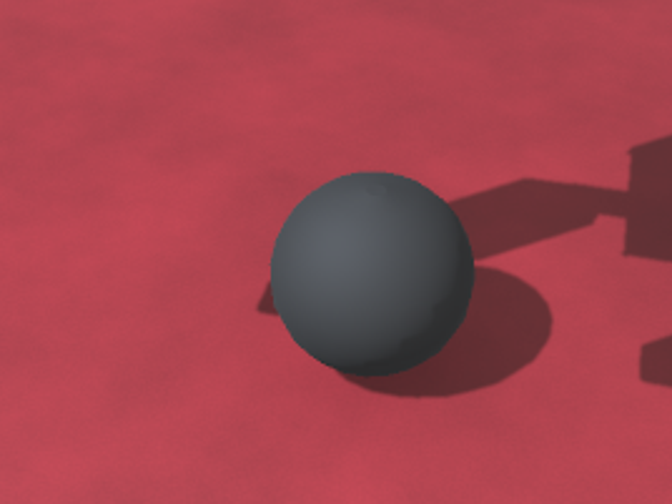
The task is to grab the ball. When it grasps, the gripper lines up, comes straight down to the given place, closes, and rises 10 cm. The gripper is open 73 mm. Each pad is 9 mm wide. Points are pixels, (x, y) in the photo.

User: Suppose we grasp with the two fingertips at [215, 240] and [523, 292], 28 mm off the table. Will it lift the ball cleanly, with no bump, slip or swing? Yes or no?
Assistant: Yes
